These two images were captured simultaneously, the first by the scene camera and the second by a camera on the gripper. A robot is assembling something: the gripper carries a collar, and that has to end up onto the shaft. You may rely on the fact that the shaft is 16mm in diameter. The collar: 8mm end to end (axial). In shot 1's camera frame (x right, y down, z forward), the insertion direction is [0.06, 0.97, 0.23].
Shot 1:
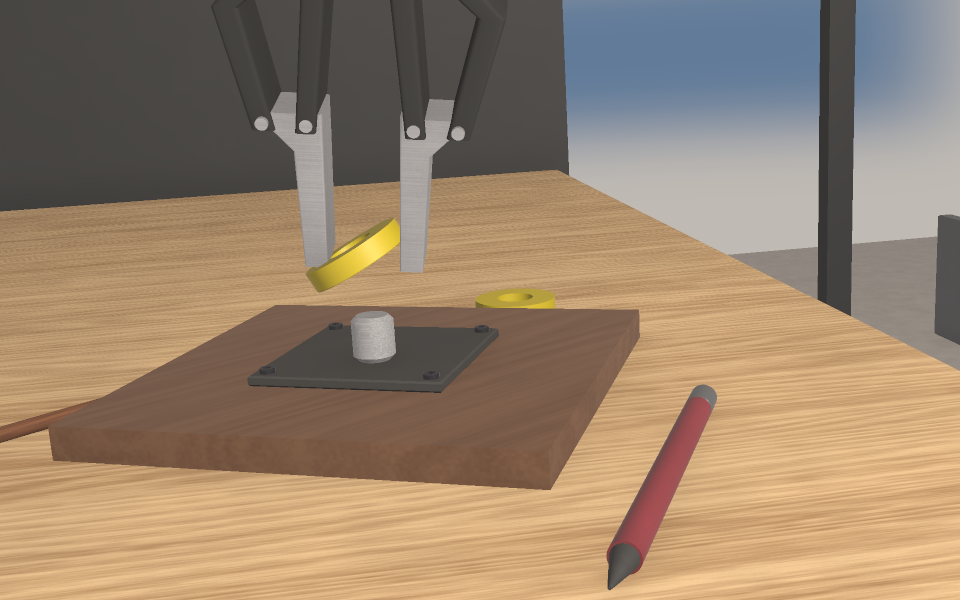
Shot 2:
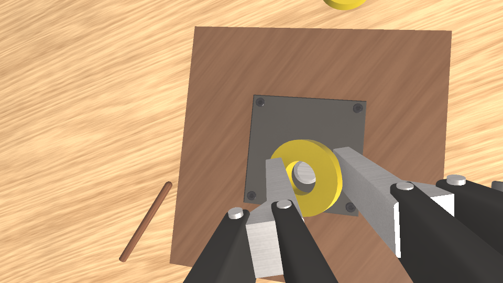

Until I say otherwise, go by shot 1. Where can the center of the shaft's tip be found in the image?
[371, 314]
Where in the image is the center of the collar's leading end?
[361, 263]
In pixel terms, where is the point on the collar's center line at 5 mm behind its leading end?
[354, 252]
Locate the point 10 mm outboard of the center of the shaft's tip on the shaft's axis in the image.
[369, 288]
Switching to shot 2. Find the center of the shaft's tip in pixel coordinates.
[307, 170]
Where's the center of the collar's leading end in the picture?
[306, 176]
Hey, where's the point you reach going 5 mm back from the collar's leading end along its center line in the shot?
[301, 177]
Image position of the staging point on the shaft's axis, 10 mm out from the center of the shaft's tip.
[308, 171]
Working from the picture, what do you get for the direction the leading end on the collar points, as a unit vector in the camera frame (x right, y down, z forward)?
[0.60, -0.03, 0.80]
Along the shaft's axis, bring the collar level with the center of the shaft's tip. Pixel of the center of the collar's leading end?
[304, 173]
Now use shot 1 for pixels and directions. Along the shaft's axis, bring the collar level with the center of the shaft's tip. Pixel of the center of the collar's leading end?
[365, 316]
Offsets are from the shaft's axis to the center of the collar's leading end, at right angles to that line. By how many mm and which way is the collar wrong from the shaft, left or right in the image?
2 mm left
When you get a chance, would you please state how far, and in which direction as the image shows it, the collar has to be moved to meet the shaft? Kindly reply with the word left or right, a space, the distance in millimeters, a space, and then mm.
right 2 mm
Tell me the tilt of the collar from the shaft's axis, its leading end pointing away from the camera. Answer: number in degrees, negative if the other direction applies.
-4
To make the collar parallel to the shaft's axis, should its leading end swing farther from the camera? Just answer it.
Yes
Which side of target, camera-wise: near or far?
Near.
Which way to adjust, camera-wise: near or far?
Far.
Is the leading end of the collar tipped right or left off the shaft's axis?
Right
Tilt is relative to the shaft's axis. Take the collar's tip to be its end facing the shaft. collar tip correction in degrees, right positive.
-28
